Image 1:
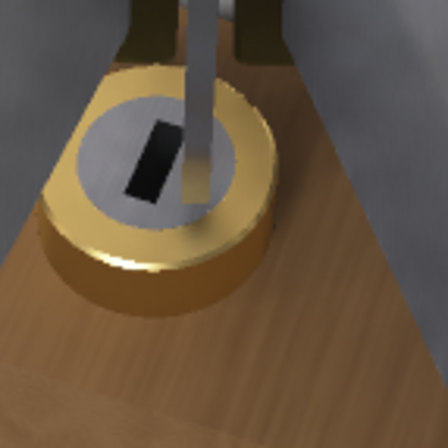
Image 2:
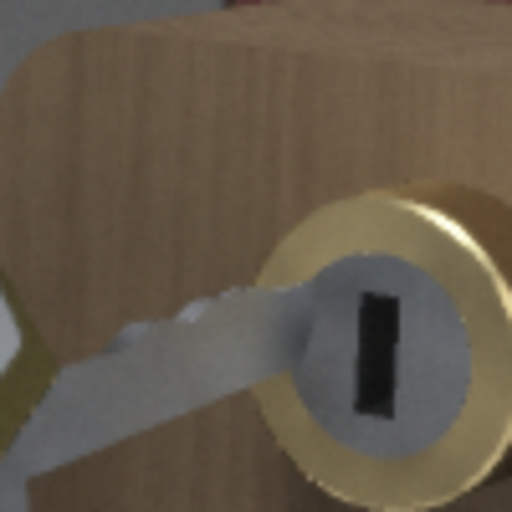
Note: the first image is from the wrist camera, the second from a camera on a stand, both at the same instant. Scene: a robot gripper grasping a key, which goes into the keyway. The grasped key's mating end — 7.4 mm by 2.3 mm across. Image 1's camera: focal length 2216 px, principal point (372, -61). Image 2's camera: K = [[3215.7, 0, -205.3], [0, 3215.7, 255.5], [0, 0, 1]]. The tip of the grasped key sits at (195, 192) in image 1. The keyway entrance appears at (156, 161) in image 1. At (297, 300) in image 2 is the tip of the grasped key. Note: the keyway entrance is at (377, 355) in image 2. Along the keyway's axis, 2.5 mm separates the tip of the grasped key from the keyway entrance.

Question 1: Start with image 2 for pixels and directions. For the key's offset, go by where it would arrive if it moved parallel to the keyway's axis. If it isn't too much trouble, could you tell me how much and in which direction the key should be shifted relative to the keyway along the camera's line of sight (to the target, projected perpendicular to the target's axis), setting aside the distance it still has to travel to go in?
3 mm toward the camera

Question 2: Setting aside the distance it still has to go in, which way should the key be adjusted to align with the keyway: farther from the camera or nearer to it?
Nearer

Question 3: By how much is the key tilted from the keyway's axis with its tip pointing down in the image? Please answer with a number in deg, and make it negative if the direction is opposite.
-3.1

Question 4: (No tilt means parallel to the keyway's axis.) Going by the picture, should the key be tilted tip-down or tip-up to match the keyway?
tip-down

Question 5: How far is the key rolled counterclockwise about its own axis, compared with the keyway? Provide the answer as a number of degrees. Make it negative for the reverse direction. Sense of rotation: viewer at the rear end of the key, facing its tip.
18.2

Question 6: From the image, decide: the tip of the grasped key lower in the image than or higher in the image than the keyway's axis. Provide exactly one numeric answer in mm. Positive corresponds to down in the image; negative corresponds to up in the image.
-5
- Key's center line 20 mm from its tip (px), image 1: (201, 38)
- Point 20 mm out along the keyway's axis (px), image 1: (156, 20)
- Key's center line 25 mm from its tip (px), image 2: (76, 387)
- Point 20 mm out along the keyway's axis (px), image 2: (208, 409)
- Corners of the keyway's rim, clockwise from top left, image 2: (360, 291), (401, 297), (394, 420), (354, 412)
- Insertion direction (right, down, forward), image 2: [0.64, -0.14, 0.76]
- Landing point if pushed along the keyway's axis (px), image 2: (317, 294)
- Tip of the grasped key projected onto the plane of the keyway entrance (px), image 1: (194, 208)

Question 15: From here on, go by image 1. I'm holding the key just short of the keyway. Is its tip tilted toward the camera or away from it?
Toward the camera.
